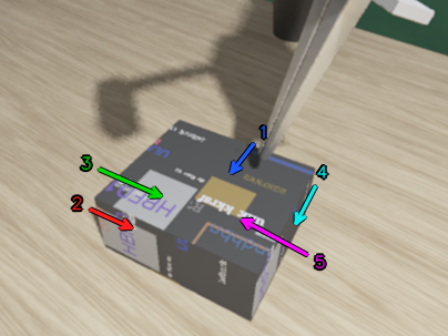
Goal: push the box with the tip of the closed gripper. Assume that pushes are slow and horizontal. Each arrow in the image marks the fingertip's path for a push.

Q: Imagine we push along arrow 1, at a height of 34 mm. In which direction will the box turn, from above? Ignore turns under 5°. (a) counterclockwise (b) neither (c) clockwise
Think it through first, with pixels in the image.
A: The push goes from (253, 144) to (231, 172).
In the image, it goes mostly down.
The center of mass is at (210, 207). Projected to the push's height, it's at (210, 199).
The push's line passes through the center of mass.
Pushing down, through the center of mass, slides it with almost no turn.
Answer: b
